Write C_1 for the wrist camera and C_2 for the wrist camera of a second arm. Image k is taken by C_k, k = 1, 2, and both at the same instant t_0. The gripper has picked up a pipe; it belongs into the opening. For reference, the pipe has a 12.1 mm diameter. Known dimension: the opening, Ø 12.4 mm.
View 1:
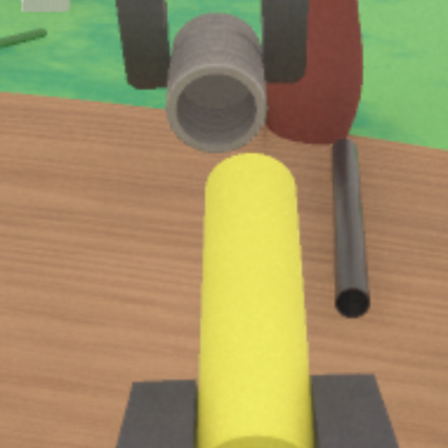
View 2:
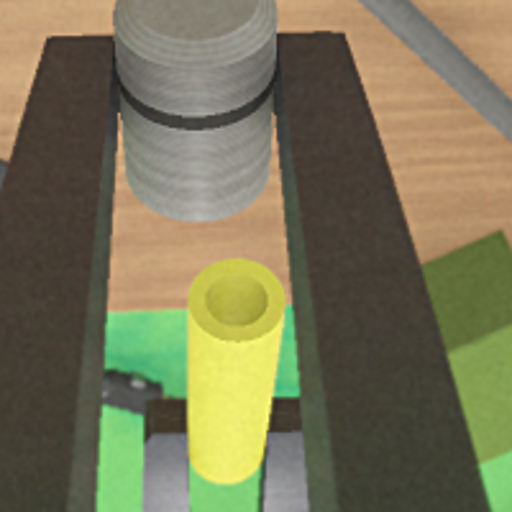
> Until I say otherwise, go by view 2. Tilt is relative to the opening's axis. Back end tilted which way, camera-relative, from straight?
Away from the camera.
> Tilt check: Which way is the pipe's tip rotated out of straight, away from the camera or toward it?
The tip is rotated 5° toward the camera.
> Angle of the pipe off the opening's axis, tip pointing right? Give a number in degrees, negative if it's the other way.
+1
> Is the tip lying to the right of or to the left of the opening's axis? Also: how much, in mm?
4.6 mm right
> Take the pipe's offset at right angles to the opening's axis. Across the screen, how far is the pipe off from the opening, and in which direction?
4.6 mm to the right
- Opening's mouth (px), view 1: (216, 110)
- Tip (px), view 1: (250, 191)
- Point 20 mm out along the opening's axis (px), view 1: (216, 173)
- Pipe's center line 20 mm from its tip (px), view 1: (252, 287)
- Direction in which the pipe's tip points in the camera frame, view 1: [0.00, -0.72, 0.69]
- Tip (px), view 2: (236, 299)
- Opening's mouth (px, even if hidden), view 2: (197, 167)
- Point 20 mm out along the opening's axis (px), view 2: (199, 276)
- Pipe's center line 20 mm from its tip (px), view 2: (231, 371)
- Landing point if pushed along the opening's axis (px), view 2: (240, 166)
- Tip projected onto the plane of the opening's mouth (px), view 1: (246, 109)
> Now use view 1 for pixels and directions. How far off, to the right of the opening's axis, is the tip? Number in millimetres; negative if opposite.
+4.6
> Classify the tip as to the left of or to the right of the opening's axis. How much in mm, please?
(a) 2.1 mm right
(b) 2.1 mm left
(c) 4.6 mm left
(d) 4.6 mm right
d
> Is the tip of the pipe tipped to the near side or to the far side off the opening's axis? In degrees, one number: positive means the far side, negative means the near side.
-5
